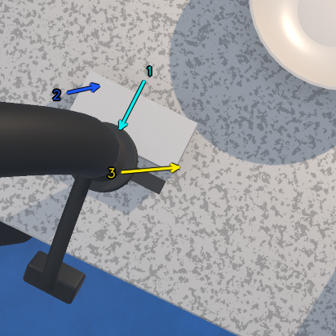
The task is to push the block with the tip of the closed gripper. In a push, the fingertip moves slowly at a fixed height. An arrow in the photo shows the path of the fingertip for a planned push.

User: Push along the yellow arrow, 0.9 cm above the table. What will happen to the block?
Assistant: It slides, and turns counterclockwise by about 10° (seen from above).
